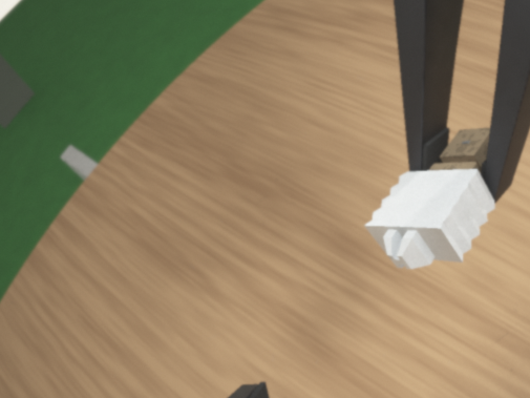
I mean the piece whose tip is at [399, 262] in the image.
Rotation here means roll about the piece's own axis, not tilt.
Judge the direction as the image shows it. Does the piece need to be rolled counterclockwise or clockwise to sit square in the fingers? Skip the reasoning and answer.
clockwise
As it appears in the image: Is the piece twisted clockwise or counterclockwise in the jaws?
counterclockwise
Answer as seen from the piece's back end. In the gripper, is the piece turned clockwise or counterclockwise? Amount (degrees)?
clockwise, 25 degrees
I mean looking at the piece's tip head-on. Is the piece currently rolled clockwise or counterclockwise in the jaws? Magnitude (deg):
counterclockwise, 25 degrees
